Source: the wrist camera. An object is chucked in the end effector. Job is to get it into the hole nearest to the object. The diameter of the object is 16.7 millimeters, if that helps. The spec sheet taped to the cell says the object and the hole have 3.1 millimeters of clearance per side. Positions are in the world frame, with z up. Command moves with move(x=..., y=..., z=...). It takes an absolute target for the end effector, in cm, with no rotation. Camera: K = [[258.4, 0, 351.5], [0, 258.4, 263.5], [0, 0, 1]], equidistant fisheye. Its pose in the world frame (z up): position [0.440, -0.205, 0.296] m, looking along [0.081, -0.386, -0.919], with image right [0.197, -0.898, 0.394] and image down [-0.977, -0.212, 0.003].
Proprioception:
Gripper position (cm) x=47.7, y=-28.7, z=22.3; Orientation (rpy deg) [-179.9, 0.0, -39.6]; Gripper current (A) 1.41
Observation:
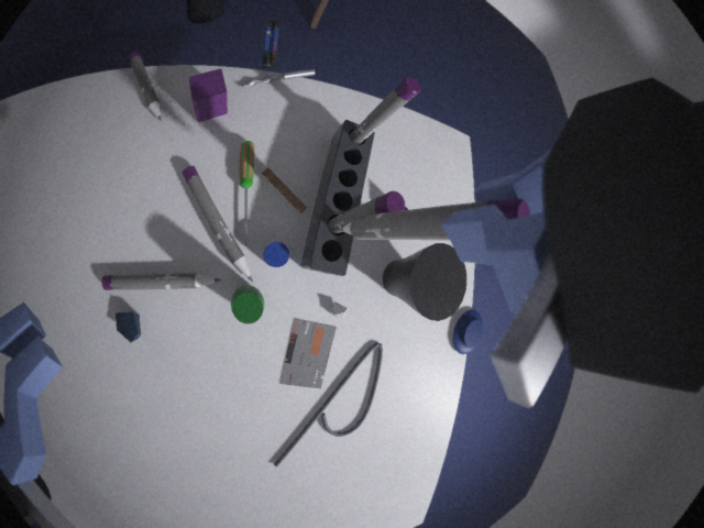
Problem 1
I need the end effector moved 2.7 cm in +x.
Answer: move(x=50.4, y=-28.7, z=22.3)
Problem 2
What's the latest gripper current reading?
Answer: 1.41 A
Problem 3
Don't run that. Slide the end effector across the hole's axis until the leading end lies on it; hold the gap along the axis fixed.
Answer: move(x=46.5, y=-30.1, z=22.3)
